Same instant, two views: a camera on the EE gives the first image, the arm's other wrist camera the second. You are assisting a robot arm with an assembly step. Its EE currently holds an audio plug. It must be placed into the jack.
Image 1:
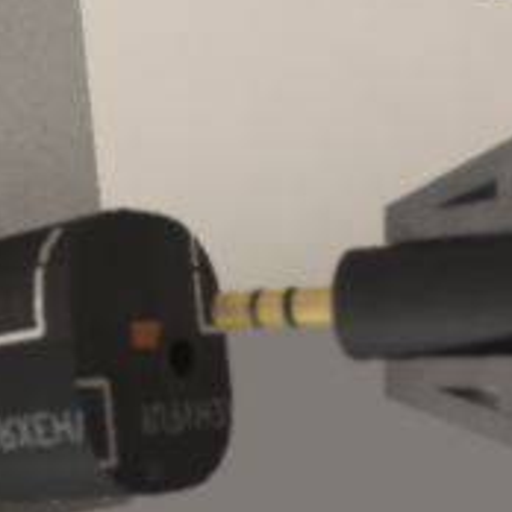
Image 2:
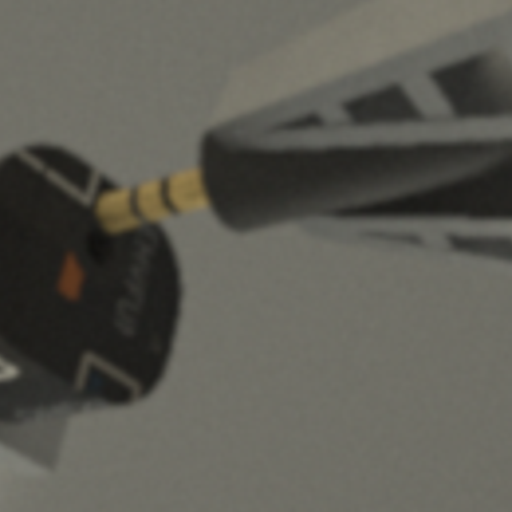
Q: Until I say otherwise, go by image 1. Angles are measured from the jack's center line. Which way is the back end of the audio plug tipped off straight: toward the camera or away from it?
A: The back end is tipped away from the camera.
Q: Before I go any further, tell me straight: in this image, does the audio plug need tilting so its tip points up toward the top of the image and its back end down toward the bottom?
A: No
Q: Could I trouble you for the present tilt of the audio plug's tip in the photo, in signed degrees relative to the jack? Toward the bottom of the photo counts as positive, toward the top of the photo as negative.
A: -6°
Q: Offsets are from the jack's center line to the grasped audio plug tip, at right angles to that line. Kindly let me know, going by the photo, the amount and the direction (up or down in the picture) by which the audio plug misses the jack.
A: Up, 3.8 mm
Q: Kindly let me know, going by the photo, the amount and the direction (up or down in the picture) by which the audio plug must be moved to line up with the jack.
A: Down, 3.8 mm
